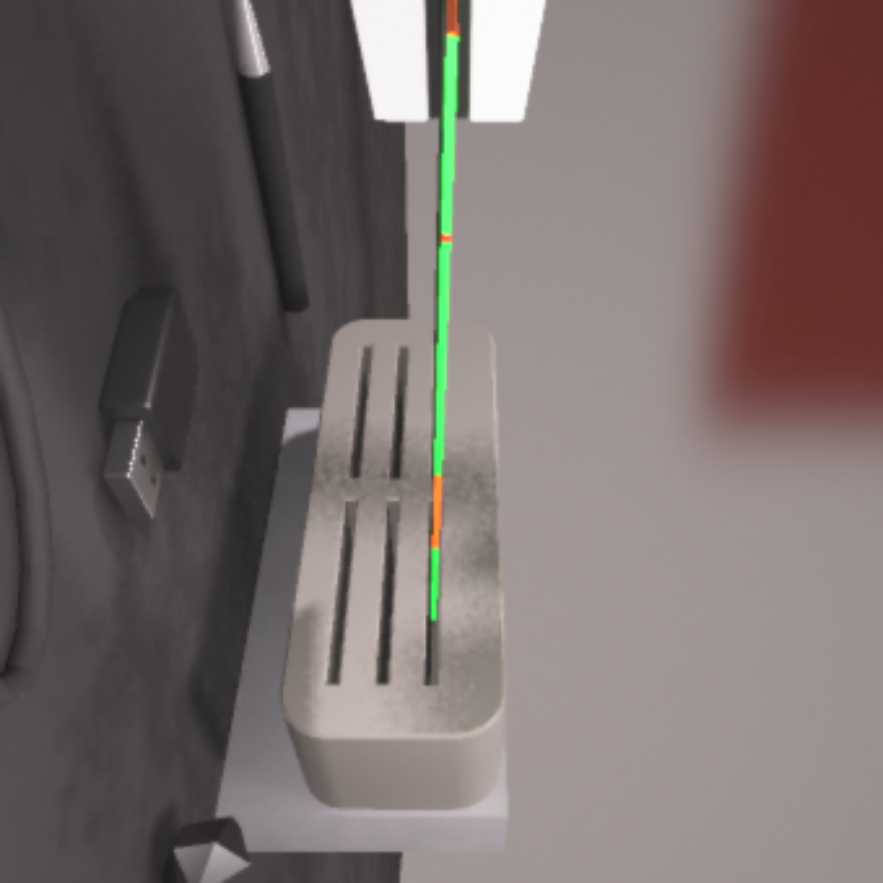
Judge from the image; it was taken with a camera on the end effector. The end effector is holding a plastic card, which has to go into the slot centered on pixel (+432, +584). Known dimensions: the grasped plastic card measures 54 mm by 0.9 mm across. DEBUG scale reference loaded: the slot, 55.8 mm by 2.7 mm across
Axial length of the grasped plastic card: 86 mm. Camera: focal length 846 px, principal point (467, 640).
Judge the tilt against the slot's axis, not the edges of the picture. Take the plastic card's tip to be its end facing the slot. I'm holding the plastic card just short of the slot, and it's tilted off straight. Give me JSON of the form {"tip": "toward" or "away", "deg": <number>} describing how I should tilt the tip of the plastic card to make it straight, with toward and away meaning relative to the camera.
{"tip": "toward", "deg": 4}

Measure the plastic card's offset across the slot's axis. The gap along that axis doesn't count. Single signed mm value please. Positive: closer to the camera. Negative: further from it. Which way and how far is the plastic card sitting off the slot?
16.4

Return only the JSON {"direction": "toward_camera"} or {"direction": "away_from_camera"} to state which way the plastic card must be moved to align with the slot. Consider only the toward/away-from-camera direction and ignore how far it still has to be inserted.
{"direction": "away_from_camera"}

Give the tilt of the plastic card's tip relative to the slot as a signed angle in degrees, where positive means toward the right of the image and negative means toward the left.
-2°

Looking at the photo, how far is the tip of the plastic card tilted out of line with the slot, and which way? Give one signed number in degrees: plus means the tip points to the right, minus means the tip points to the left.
-2°

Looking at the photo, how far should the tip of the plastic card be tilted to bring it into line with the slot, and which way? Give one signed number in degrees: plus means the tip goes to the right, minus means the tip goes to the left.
2°
